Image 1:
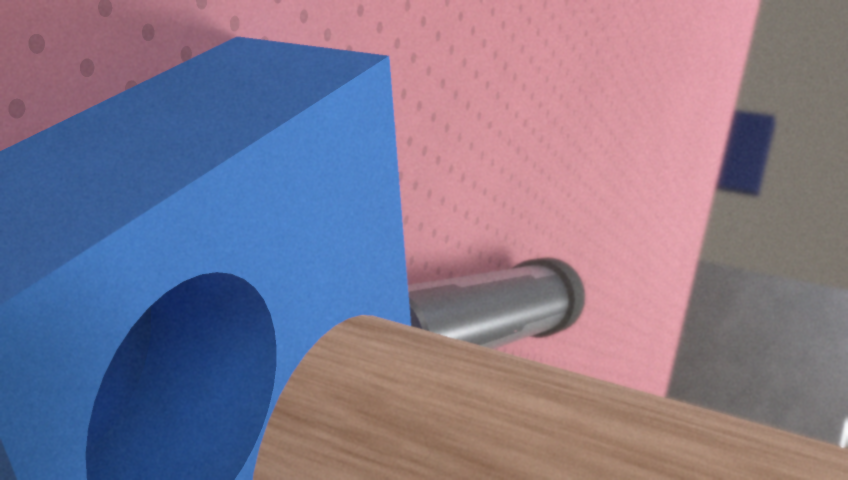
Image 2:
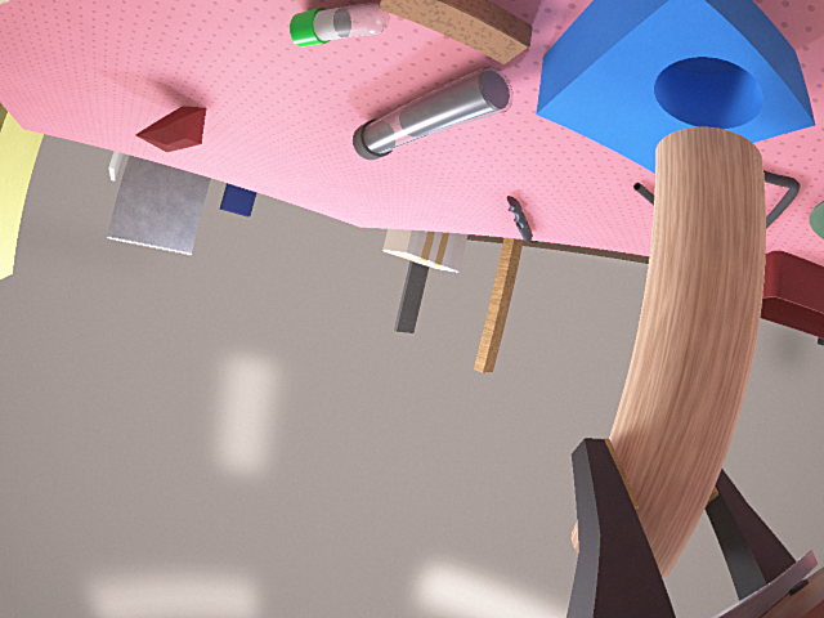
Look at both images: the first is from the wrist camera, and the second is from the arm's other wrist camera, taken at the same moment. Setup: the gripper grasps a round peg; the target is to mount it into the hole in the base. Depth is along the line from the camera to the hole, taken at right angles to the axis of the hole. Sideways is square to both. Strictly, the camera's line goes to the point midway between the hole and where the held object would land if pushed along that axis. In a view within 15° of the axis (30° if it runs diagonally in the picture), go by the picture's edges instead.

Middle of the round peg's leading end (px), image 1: [337, 445]
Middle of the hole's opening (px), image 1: [193, 405]
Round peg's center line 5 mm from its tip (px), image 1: [373, 458]
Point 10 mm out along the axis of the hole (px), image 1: [256, 427]
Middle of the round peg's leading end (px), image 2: [709, 159]
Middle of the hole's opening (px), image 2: [709, 97]
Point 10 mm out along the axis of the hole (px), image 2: [711, 124]
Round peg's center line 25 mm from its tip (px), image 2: [708, 247]
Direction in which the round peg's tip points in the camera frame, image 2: [0.21, -0.98, -0.02]
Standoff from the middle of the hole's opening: 20.8 mm
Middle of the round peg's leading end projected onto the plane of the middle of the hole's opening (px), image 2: [705, 98]
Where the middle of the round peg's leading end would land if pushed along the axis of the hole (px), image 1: [201, 397]

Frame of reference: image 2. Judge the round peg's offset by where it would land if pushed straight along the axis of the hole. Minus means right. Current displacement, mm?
1.3 mm

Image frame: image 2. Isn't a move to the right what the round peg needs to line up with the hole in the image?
Yes

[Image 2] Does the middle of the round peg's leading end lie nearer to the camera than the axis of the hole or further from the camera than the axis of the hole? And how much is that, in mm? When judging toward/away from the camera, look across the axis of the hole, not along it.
1.0 mm further

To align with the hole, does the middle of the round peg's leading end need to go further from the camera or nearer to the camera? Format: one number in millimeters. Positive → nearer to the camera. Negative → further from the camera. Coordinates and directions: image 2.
1.0

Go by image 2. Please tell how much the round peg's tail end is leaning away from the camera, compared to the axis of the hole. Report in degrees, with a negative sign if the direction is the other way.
0

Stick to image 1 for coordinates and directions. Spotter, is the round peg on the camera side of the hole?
No

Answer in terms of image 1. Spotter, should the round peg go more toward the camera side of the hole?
Yes

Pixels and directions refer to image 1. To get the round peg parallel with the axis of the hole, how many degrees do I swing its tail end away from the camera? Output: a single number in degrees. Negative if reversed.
1
